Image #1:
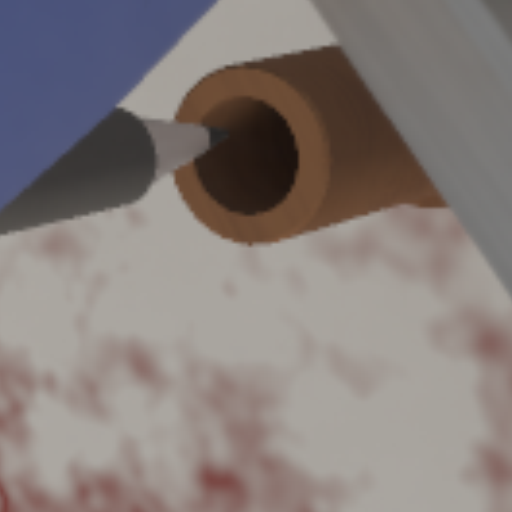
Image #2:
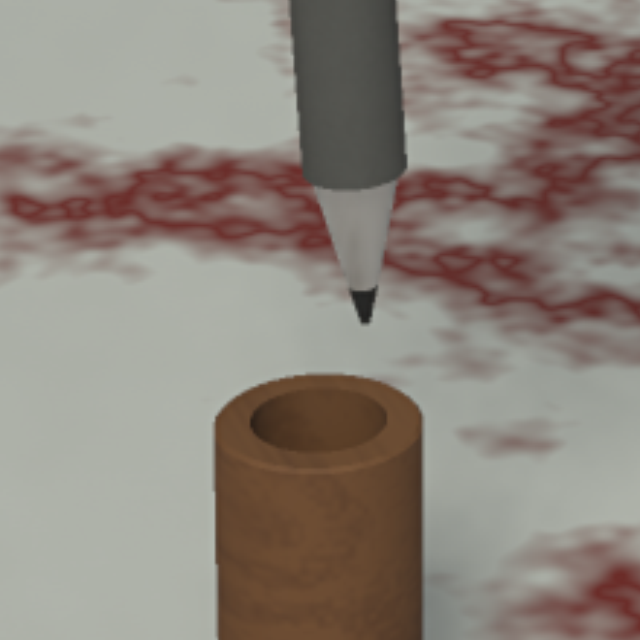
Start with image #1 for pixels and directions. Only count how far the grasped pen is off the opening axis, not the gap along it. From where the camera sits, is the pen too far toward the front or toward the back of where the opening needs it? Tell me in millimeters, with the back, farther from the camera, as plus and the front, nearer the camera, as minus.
-4.4 mm
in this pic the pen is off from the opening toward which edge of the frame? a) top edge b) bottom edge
a
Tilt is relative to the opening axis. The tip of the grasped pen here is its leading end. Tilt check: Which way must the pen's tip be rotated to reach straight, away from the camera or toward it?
The tip must be rotated 3° away from the camera.
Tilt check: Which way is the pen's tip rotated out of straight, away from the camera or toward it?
The tip is rotated 3° toward the camera.
